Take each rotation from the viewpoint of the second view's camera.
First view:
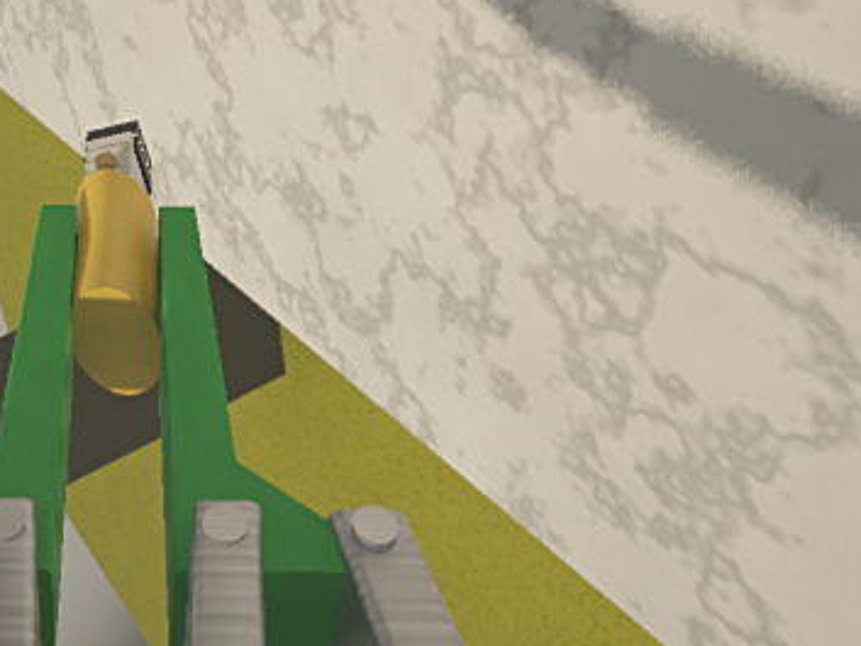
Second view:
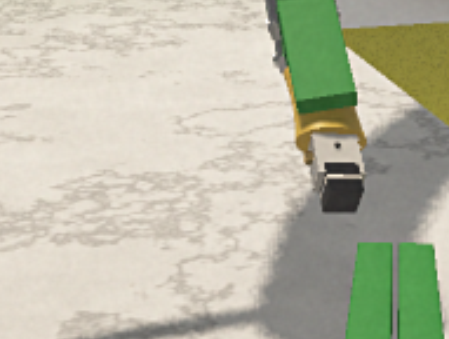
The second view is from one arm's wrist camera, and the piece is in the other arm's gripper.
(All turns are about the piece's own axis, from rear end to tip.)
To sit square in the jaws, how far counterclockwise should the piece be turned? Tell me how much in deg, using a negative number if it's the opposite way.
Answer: 17
